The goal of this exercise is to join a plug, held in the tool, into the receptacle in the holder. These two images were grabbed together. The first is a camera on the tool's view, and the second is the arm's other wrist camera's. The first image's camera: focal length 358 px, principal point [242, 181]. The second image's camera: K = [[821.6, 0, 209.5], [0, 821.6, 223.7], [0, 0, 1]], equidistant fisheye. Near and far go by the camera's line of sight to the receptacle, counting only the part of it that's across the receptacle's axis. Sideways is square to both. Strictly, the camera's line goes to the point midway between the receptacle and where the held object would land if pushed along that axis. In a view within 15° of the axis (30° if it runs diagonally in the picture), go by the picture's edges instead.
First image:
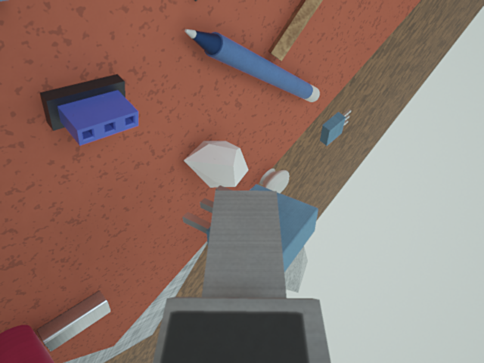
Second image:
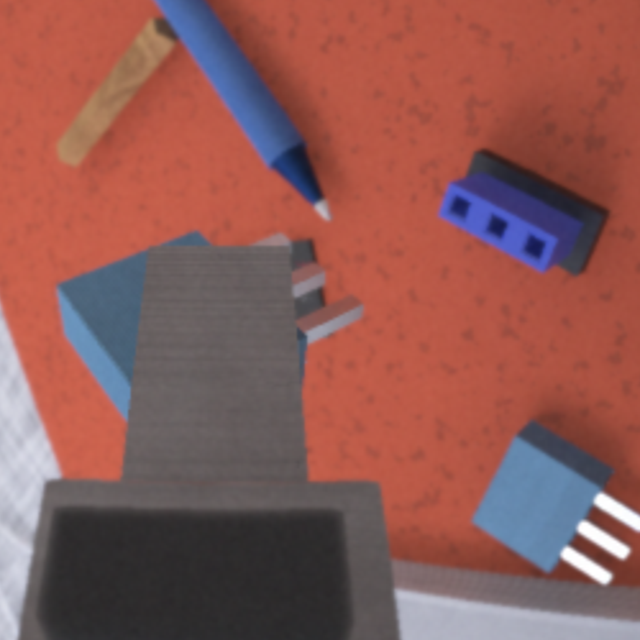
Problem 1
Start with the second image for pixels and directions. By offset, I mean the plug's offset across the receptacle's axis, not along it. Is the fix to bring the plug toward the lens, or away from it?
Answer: Toward the lens, 5.1 mm.
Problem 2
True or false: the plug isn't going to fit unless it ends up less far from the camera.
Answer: True
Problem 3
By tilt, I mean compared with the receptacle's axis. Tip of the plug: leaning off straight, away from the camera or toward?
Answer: Toward
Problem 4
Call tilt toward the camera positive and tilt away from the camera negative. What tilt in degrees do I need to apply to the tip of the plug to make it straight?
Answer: -21°
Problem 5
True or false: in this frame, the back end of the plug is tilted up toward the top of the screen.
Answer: False
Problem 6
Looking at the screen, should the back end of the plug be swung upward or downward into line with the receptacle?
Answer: upward
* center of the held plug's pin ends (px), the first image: [202, 202]
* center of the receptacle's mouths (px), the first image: [109, 127]
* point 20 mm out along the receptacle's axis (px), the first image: [140, 162]
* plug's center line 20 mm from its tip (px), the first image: [256, 227]
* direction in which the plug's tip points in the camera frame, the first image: [-0.83, -0.33, 0.46]
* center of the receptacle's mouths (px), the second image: [496, 226]
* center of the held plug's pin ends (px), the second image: [319, 273]
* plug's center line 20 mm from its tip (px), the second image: [195, 328]
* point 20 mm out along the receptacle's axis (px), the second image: [445, 250]
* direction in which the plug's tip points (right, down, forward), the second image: [0.85, -0.33, 0.42]
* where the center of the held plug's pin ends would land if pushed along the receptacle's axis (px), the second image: [464, 215]
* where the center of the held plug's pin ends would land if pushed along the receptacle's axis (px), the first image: [126, 120]
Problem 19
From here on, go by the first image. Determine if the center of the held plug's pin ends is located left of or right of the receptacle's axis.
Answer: right
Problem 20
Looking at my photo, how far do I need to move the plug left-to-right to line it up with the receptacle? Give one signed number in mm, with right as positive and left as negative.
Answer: -6.1 mm
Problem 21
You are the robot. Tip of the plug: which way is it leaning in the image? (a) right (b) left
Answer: b
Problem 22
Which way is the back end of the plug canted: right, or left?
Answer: It's canted right.
